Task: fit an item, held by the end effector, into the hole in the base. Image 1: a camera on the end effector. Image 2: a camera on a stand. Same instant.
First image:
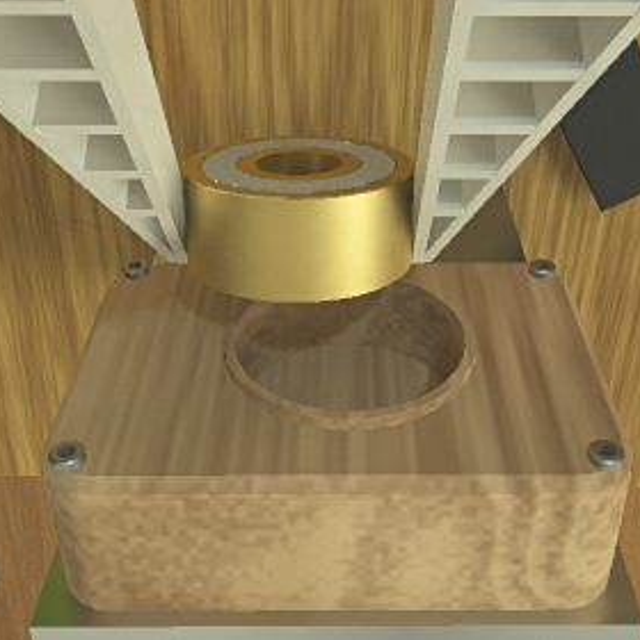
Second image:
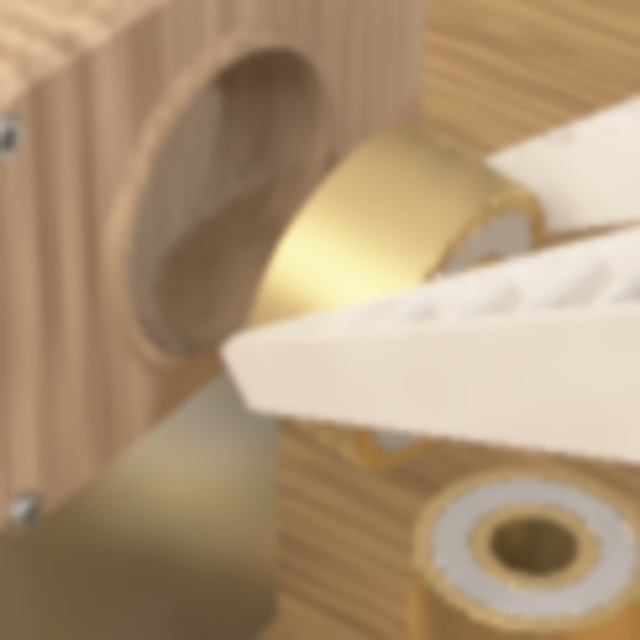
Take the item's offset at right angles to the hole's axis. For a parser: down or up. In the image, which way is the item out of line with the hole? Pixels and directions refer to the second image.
down
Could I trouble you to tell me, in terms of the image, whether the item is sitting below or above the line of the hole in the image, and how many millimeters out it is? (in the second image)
Below, 2 mm
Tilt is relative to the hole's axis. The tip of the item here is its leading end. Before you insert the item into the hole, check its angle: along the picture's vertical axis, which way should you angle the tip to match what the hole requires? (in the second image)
Down
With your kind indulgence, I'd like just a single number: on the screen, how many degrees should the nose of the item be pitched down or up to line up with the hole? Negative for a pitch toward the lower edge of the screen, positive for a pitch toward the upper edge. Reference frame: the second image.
-8°
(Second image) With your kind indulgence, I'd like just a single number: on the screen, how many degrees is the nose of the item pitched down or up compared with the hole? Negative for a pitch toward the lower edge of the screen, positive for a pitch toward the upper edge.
+8°
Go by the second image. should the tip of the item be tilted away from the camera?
yes
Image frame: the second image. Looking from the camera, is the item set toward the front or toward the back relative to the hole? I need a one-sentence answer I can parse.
It is set toward the back.
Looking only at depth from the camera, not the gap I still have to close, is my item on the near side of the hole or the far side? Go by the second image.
It's on the far side.
